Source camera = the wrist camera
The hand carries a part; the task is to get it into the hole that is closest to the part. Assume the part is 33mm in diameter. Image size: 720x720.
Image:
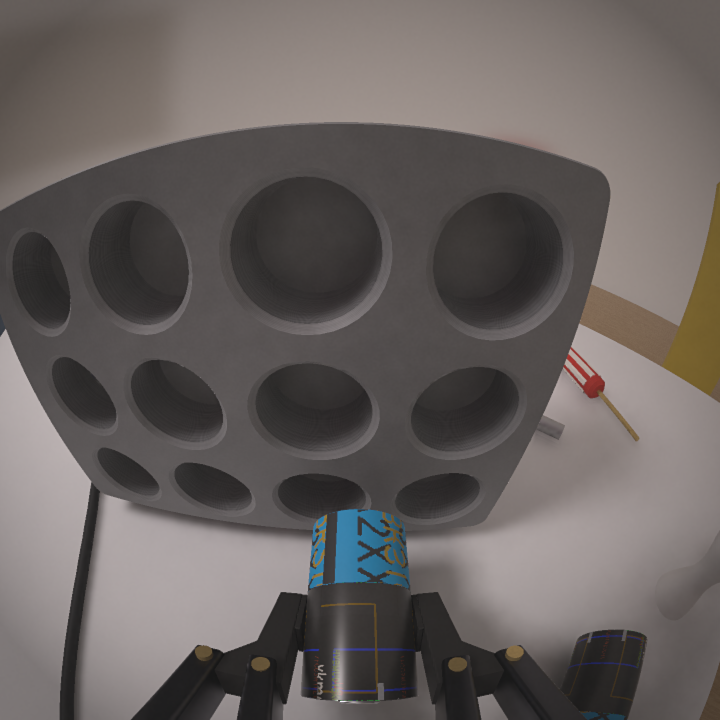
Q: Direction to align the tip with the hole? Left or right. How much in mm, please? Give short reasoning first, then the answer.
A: Tip at [359, 530], hole at [321, 502]
Gap along the axis ≈ 12.1 mm
Pushed straight in, it lands at [359, 503]
Its miss has a component of 37.8 px right
Scale that way ≈ 2.6 px/mm
Offset = 37.8 / 2.6 = 14.5 mm
So: 14.5 mm left

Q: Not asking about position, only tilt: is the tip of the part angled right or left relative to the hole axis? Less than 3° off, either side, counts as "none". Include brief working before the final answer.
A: Tip at [359, 530]
50 mm back along its center line: [359, 666]
If it were straight, that would be at [359, 666]
The difference has a component of 0.0 px right
At about 3.45 px/mm, that's 0.0 / 3.45 = 0.0 mm
Its tail end leans asin(0.0 / 50) = 0° that way
So: none

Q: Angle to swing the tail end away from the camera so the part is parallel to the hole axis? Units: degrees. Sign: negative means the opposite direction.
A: 0
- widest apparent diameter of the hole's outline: 89 px
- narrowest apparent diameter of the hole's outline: 46 px
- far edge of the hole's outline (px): [322, 523]
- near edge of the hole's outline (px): [320, 477]
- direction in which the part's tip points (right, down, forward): [0.00, -0.54, 0.84]
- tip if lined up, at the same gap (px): [319, 529]
